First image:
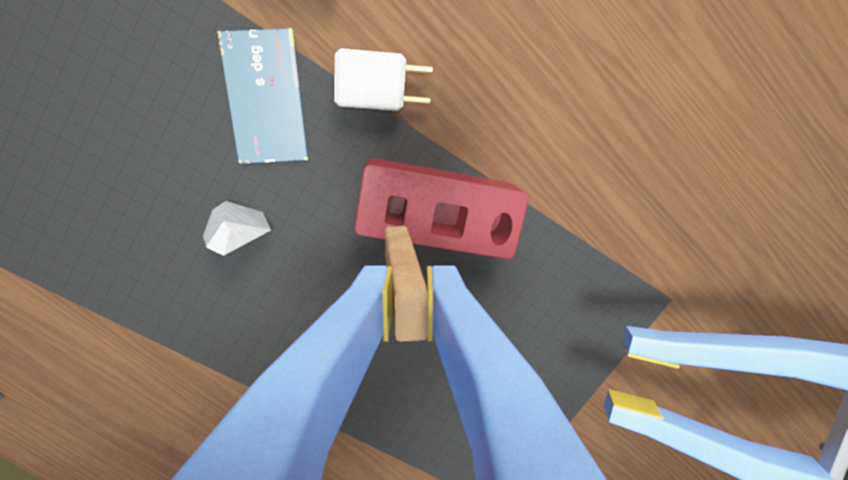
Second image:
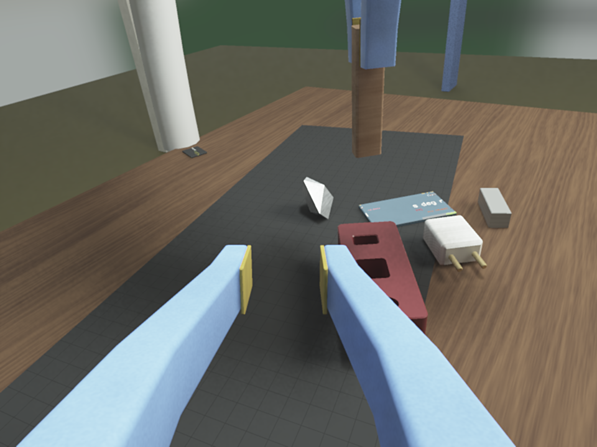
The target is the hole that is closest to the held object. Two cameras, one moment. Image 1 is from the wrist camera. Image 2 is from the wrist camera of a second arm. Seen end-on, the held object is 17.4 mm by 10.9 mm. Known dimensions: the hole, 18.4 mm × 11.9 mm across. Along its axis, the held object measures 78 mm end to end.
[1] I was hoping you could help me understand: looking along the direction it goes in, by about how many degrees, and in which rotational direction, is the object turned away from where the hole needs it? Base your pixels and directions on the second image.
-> 10.4° counterclockwise
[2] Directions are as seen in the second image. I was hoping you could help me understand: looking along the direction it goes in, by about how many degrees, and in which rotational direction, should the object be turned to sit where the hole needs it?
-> 10.4° clockwise
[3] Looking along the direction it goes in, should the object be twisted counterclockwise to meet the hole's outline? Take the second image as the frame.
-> No.
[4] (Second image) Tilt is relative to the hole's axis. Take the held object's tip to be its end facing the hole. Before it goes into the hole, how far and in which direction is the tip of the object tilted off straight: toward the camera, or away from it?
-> 3.6° away from the camera
